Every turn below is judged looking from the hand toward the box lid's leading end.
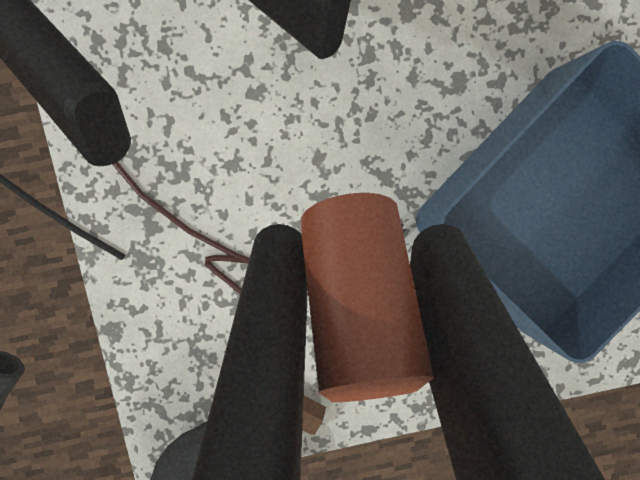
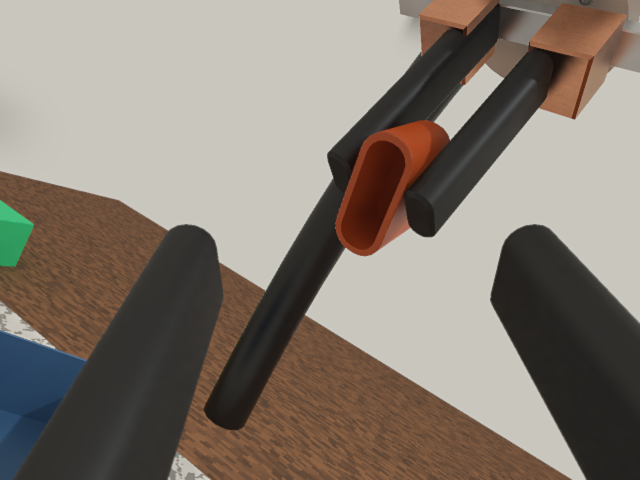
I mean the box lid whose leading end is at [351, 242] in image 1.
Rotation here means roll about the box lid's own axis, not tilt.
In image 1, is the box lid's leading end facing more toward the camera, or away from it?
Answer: Away
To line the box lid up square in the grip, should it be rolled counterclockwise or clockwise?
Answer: Clockwise
